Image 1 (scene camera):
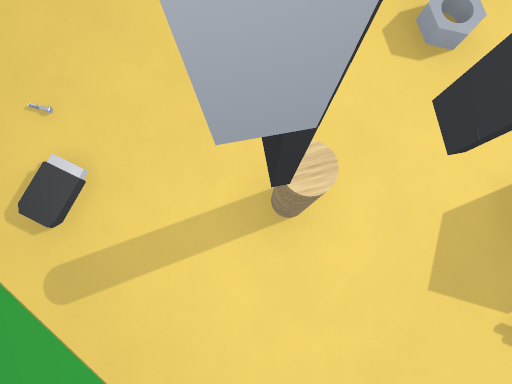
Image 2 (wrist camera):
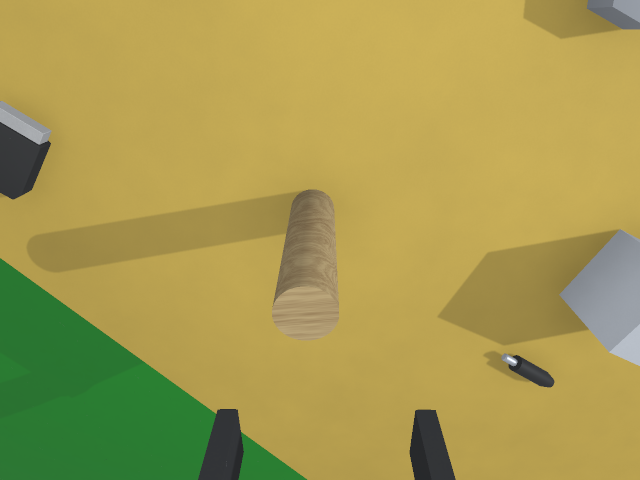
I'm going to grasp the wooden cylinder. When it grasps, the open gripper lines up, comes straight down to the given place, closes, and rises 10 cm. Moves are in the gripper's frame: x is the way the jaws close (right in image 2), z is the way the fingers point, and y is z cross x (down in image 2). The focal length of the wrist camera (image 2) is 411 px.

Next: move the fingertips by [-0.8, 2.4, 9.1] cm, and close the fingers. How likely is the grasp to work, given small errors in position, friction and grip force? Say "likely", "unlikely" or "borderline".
unlikely

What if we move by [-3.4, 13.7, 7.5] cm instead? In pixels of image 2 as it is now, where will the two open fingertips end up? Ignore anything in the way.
[229, 472] and [310, 472]

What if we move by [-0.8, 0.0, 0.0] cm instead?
[214, 427] and [383, 427]
